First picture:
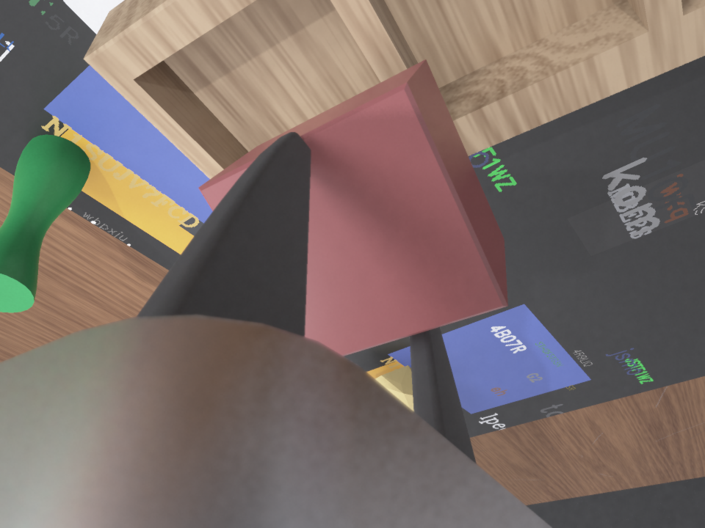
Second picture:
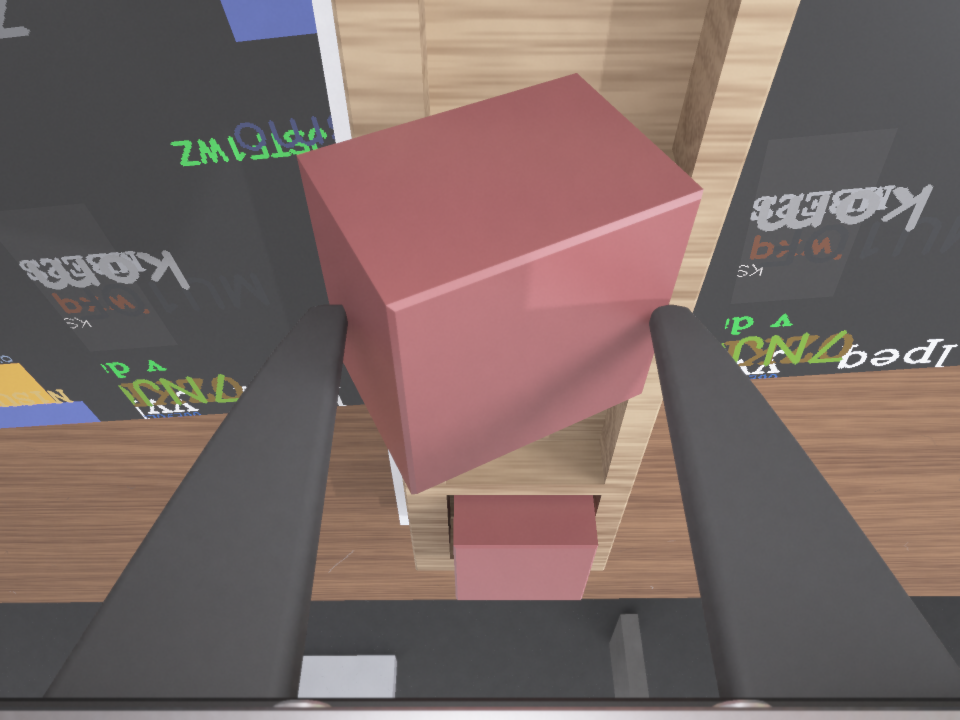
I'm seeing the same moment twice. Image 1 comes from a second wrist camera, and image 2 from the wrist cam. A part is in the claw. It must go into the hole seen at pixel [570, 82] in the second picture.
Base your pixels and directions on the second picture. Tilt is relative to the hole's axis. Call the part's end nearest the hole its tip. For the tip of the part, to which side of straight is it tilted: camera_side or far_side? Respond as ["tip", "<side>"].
["tip", "camera_side"]

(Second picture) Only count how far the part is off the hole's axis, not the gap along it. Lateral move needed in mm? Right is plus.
21.3 mm

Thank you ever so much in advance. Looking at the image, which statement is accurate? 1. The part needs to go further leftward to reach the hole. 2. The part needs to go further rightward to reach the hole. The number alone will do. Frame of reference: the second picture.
2

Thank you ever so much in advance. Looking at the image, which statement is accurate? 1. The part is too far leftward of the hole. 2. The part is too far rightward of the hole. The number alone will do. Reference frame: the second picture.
1

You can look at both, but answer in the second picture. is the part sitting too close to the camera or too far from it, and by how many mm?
too far from the camera, 13.4 mm

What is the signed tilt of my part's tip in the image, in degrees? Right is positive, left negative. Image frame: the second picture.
-27°

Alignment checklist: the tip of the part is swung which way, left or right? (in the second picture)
left

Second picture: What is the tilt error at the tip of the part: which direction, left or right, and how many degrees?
Left, 27°
